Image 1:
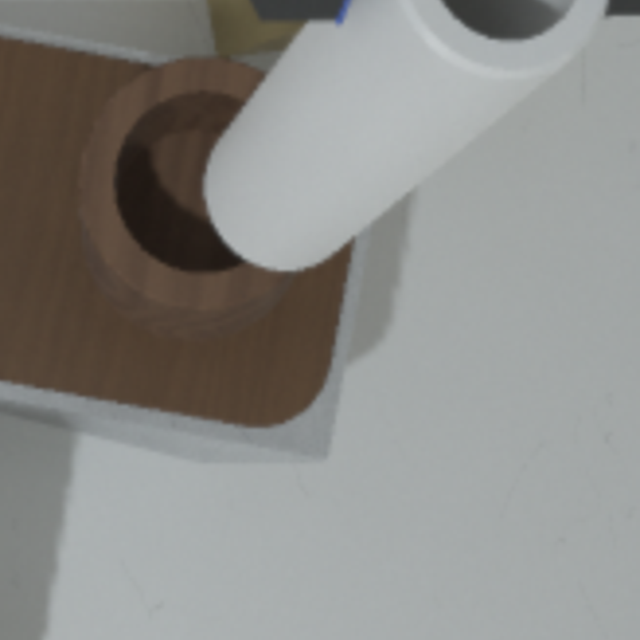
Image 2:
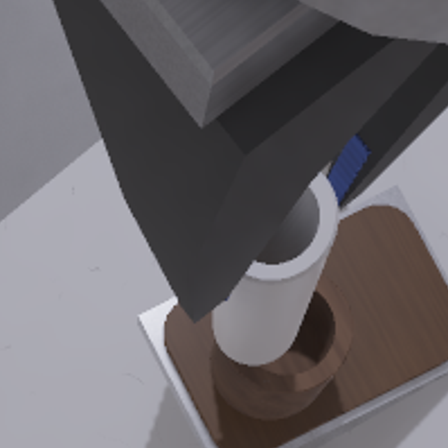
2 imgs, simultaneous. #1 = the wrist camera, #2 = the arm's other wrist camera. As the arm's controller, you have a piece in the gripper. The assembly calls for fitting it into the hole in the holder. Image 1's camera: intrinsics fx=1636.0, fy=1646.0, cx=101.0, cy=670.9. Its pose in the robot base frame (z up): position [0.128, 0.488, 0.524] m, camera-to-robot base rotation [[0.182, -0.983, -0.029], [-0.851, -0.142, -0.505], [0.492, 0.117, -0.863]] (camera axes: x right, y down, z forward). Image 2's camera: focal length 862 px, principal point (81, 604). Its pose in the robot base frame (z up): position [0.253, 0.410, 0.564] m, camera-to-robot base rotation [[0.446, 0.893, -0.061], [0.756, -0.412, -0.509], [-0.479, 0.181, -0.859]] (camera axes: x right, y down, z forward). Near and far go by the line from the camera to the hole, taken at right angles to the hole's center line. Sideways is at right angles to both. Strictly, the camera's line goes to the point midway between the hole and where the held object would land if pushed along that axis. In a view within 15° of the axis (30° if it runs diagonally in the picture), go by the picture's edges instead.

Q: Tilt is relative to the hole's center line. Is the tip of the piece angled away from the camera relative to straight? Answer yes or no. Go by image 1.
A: no
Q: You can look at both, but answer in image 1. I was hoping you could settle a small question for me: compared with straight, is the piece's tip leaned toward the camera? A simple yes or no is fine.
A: Yes
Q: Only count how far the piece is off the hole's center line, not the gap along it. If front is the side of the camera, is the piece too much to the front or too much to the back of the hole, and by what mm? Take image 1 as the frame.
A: Too much to the front, 1.0 mm.
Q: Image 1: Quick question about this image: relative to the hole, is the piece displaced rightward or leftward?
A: It's displaced rightward.
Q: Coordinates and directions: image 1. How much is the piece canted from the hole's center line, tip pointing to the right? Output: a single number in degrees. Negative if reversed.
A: -9.0
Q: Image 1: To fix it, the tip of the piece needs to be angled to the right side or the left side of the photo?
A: It needs to be angled to the right side.
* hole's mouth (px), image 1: (203, 182)
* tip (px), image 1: (282, 189)
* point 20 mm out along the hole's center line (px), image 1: (212, 143)
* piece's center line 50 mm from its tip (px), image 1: (407, 59)
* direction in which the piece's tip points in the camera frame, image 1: [-0.17, 0.00, 0.99]
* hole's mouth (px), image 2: (287, 328)
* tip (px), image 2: (255, 322)
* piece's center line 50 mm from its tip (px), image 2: (266, 264)
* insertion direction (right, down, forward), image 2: [0.03, 0.05, 1.00]
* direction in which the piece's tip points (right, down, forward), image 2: [0.15, -0.08, 0.99]
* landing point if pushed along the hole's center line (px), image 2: (248, 338)
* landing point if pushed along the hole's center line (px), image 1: (274, 211)
